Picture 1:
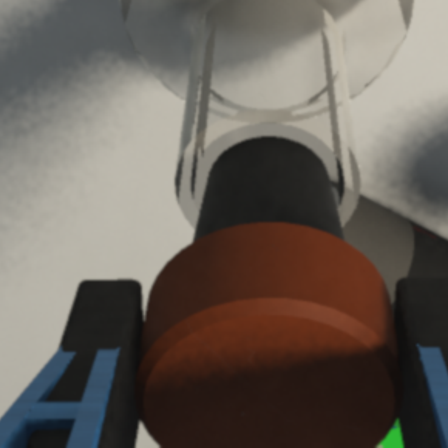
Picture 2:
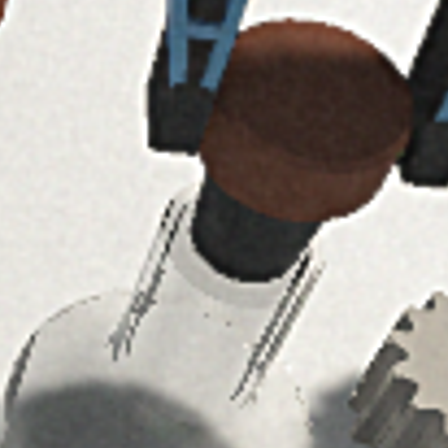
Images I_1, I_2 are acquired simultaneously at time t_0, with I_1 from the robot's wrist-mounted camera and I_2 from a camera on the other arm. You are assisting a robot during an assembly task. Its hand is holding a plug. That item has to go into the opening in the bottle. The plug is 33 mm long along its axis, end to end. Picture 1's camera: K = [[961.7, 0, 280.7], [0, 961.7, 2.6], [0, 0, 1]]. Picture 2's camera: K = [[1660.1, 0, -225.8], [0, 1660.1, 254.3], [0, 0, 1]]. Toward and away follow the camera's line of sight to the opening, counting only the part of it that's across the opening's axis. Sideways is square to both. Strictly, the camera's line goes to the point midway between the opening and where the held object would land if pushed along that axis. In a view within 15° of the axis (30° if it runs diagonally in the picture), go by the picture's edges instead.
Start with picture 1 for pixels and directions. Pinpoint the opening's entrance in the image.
(267,186)

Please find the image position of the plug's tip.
(268,186)

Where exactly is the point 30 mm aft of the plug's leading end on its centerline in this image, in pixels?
(269,383)

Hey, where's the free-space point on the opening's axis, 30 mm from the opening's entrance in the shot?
(268,381)

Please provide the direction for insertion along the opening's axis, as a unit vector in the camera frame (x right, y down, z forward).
[-0.01, -0.46, 0.89]

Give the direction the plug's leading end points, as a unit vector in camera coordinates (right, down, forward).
[-0.01, -0.47, 0.88]

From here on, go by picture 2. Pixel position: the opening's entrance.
(243,240)

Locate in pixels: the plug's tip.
(244,238)

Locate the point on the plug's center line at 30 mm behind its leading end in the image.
(309,102)

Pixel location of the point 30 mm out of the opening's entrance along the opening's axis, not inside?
(308,103)

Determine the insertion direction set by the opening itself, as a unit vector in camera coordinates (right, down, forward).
[-0.05, 0.57, 0.82]

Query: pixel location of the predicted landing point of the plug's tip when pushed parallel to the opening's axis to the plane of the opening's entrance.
(243,239)

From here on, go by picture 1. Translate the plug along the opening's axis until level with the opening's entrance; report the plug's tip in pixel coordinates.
(268,185)
